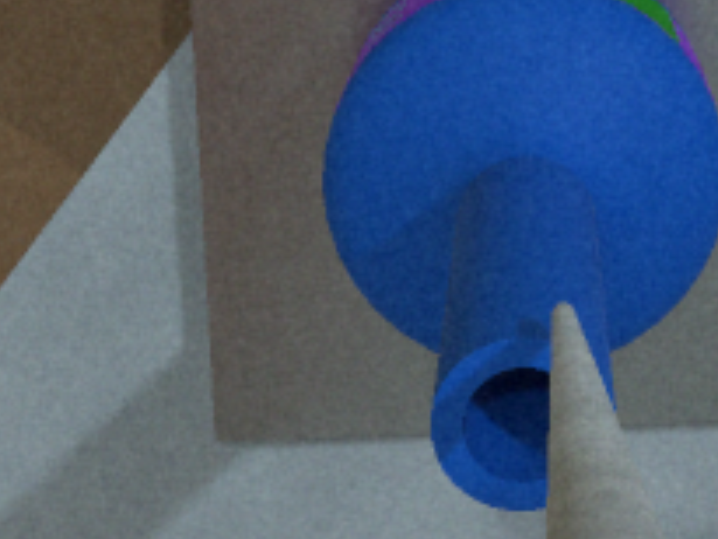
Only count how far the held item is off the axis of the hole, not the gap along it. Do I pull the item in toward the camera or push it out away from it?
Push it out away from the camera, 11 mm.
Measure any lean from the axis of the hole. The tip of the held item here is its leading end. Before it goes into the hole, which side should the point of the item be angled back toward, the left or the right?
It should be angled back toward the right.
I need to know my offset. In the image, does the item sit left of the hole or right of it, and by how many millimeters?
Right of it, 4 mm
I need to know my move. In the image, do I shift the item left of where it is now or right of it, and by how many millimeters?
Left of it, 4 mm
